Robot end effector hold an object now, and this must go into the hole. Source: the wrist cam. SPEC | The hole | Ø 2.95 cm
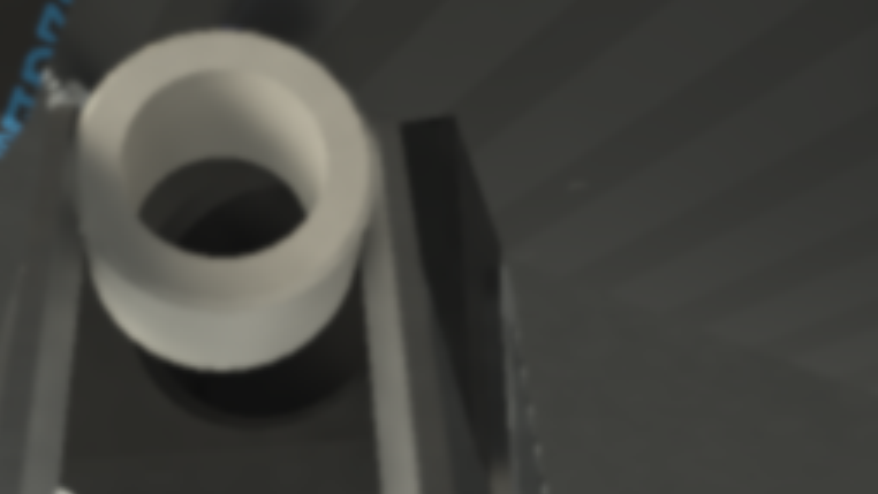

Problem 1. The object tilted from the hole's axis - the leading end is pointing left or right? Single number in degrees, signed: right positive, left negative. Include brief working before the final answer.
Leading end at (222, 239)
20 mm back along its center line: (223, 166)
If it were straight, that would be at (154, 152)
The difference has a component of 65.3 px right
At about 10.15 px/mm, that's 65.3 / 10.15 = 6.4 mm
Its rear end leans asin(6.4 / 20) = 19° that way, so its leading end points left
=> -19
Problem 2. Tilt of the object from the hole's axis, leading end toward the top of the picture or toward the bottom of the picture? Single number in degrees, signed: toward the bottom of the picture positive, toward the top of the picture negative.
-5
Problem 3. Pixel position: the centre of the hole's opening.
(264, 291)
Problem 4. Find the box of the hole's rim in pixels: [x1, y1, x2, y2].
[146, 177, 388, 412]
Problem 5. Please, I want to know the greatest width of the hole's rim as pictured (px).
253 px
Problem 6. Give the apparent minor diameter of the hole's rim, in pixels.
221 px
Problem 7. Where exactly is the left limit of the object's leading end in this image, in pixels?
(88, 241)
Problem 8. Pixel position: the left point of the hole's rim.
(146, 305)
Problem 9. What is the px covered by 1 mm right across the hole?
8.3
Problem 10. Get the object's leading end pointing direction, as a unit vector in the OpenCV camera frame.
[-0.02, 0.42, 0.91]
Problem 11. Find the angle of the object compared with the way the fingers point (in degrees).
64°
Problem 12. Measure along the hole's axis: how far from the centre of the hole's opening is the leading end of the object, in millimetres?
14.7 mm
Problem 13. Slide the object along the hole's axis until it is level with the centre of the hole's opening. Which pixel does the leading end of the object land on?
(262, 290)
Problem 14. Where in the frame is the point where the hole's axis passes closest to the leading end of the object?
(224, 239)
